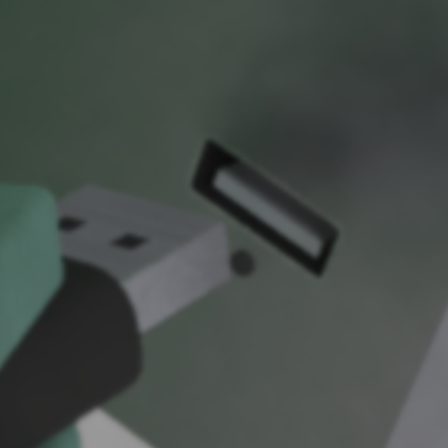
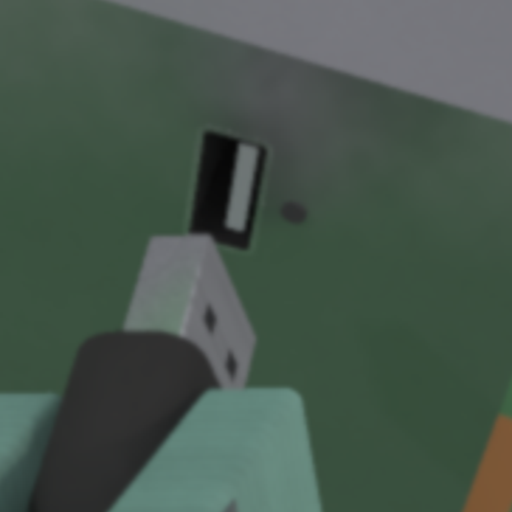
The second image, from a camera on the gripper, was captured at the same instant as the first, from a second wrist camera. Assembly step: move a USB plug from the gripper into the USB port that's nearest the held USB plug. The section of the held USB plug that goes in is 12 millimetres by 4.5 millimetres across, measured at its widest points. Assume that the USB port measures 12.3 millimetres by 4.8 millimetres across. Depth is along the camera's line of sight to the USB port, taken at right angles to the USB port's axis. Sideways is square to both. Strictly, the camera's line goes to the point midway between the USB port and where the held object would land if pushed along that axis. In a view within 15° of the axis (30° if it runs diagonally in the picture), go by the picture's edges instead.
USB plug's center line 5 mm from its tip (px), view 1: (109, 258)
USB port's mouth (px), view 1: (264, 208)
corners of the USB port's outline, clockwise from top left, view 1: (207, 135), (341, 229), (320, 280), (189, 187)
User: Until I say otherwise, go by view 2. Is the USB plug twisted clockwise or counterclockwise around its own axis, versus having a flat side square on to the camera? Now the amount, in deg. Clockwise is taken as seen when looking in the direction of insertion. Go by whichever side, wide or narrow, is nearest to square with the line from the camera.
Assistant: counterclockwise, 26 degrees
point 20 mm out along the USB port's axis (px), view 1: (69, 309)
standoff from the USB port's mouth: 8 mm
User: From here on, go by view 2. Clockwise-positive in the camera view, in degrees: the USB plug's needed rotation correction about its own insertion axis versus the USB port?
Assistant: 23°
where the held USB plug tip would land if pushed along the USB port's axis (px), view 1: (231, 194)
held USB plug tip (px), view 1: (160, 230)
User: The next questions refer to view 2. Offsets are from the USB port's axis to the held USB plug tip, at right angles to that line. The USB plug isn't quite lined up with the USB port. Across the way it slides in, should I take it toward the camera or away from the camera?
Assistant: toward
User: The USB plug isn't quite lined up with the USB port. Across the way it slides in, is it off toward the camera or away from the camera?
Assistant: away
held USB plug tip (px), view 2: (205, 288)
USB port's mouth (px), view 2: (227, 192)
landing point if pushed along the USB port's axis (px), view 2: (232, 218)
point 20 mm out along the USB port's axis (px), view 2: (152, 382)
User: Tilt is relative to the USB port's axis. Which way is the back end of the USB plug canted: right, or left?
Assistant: It's canted right.
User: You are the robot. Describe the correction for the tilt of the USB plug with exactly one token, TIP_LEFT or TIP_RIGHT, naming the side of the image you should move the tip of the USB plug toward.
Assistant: TIP_RIGHT
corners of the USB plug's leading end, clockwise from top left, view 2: (150, 234), (211, 232), (257, 338), (200, 340)
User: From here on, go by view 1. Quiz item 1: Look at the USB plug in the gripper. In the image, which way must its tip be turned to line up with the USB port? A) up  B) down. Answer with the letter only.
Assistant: B
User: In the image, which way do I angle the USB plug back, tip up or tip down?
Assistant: Tip down
